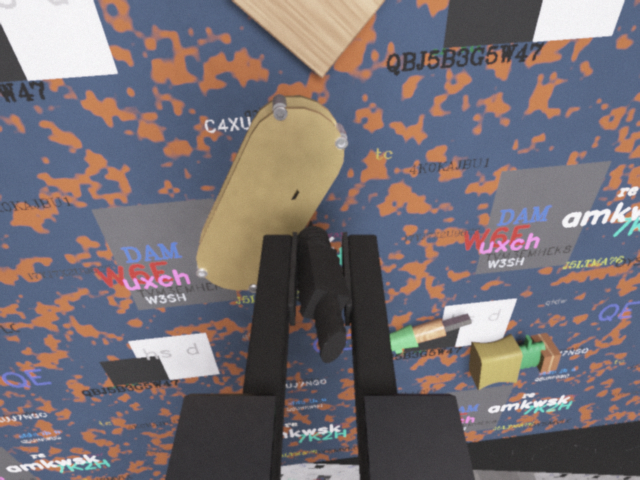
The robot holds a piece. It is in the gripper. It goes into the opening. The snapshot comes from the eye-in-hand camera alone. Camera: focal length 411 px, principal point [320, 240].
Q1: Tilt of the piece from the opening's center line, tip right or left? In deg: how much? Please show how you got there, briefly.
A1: Tip at [309, 225]
50 mm back along its center line: [328, 321]
If it were straight, that would be at [325, 344]
The difference has a component of 5.0 px right
At about 4.15 px/mm, that's 5.0 / 4.15 = 1.2 mm
Its rear end leans asin(1.2 / 50) = 1° that way, so its tip points left
Answer: left, 1 degree

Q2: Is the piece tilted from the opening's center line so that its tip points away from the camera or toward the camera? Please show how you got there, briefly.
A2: Tip at [309, 225]
50 mm back along its center line: [328, 321]
If it were straight, that would be at [325, 344]
The difference has a component of 20.9 px toward the camera
At about 2.67 px/mm, that's 20.9 / 2.67 = 7.8 mm
Its rear end leans asin(7.8 / 50) = 9° that way, so its tip points away from the camera
Answer: away

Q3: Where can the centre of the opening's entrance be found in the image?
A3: [295, 195]

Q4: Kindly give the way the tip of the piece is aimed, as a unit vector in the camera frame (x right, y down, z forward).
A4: [-0.11, -0.48, 0.87]

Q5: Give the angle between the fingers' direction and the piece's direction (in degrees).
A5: 18 degrees

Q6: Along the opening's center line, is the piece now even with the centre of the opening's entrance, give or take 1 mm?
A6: no

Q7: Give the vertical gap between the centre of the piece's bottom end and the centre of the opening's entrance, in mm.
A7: 21.3 mm

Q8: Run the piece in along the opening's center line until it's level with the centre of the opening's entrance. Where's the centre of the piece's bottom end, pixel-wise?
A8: [304, 193]
